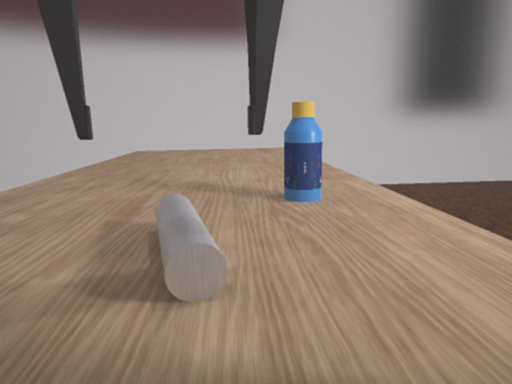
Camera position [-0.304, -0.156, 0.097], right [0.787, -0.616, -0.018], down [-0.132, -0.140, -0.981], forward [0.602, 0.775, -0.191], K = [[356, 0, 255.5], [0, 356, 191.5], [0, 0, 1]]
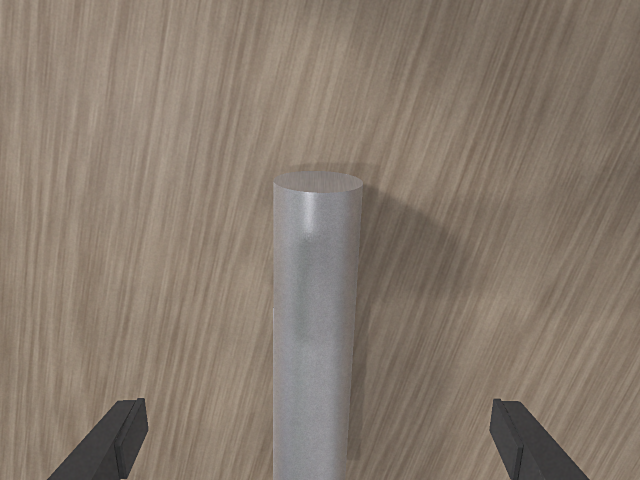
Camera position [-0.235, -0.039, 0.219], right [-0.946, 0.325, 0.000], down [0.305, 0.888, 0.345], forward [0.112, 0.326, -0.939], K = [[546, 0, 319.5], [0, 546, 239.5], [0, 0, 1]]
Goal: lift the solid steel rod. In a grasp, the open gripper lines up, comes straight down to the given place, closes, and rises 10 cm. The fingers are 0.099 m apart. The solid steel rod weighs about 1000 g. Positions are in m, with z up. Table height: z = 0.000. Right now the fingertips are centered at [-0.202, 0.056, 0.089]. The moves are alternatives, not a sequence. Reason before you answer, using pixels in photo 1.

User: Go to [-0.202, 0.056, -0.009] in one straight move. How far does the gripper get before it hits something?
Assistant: Path of the gripper's tip: [176, 137] to [185, 279]
Height above the table: 0.089 m to -0.009 m
After 0.089 m, a finger hits the table at [104, 276].
Answer: About 0.089 m

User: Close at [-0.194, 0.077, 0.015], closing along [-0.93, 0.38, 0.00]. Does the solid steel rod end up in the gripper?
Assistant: Open fingertips: [108, 244] and [245, 230]
Their height above the table: 0.015 m
Way in: clear.
The fingers overlap it by 0.019 m from their tips.
Width at the pads: 0.033 m
Once gripped, the pads press on it head-on.
Weight: about 1000 g
Center of mass: [182, 234], 0.002 m horizontally from the middle of where it's gripped
The pads can hold that.
Answer: Yes

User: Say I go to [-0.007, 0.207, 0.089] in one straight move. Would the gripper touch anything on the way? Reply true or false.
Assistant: Path of the gripper's tip: [176, 137] to [263, 128]
Height above the table: 0.089 m to 0.089 m
After 0.187 m, a finger hits the bottle at [295, 127].
Answer: true
